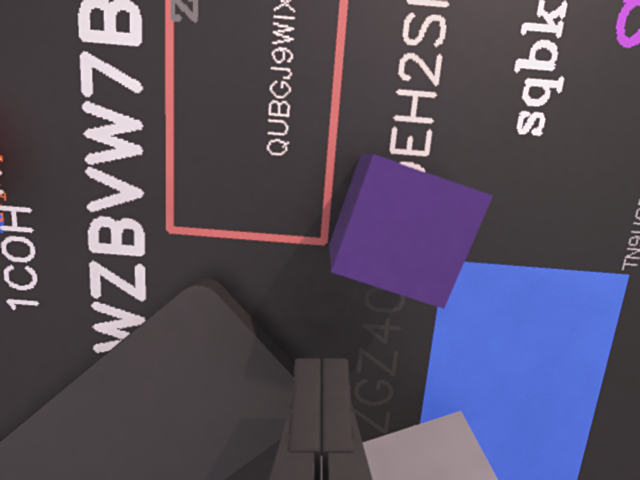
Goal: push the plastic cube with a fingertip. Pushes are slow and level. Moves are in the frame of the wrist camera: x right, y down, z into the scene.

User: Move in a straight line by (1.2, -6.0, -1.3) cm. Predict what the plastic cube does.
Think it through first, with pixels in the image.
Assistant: The push goes from (321, 375) to (361, 196).
In the image, it goes mostly up.
The center of mass is at (398, 223). Projected to the push's height, it's at (403, 228).
The push's line passes left of the center of mass.
Pushing up, left of the center of mass, turns it clockwise.
Answer: It slides, and turns clockwise by about 50° (seen from above).

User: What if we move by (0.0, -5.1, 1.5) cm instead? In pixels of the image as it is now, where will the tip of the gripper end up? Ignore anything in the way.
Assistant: (322, 228)

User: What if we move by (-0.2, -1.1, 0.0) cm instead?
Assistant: (315, 344)
